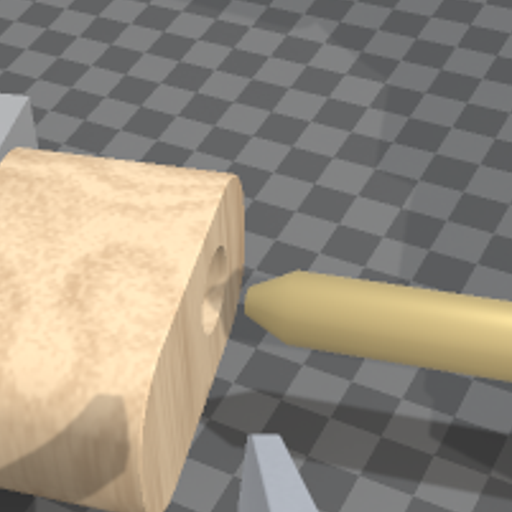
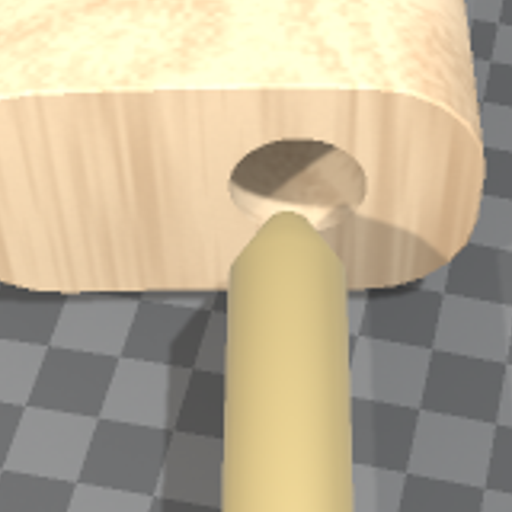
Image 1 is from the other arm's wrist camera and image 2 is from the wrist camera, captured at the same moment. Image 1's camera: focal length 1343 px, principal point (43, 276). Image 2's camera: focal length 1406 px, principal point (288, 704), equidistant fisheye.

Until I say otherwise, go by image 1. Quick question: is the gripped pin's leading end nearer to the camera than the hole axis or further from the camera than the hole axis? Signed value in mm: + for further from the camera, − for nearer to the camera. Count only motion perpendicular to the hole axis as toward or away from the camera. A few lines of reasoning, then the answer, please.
Image 1: tip at (247, 300), hole at (214, 290)
Image 2: tip at (287, 225), hole at (298, 187)
Let g be the gap along the axis, d the offset away from image 1's camera, and s the offset downward in image 1
s ≈ 0.8 mm
In image 1 it looks 5.1 mm out along the axis: 0.98 g + 0.21 d = 5.1
In image 2 it looks -1.0 mm across the axis (right is positive): 0.68 d - 0.73 s = -1.0
Solving: g = 5.3 mm, d = -0.6 mm
Answer: -0.6
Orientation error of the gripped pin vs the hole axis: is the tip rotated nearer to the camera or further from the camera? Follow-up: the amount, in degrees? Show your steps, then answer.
If it were straight, the gripped pin would be seen about 79° from end-on
It's seen about 79° from end-on
Its tail end leans 79 - 79 = 0°
Answer: 0 degrees
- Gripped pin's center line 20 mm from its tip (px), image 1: (383, 321)
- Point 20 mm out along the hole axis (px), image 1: (347, 311)
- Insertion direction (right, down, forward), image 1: [-0.93, -0.15, 0.33]
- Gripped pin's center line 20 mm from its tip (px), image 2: (287, 389)
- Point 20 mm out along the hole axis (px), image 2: (298, 342)
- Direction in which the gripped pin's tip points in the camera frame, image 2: [0.00, -0.92, 0.38]
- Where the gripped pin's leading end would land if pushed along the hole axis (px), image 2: (287, 186)
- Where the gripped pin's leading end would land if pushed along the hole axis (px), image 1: (213, 295)
